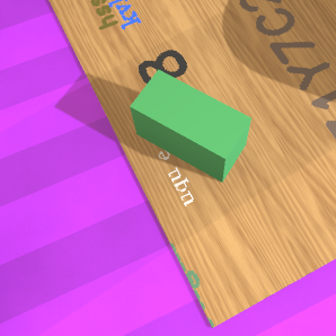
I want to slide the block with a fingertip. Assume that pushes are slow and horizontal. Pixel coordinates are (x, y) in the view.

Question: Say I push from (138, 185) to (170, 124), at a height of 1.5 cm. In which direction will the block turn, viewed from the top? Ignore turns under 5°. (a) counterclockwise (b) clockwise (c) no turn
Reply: b
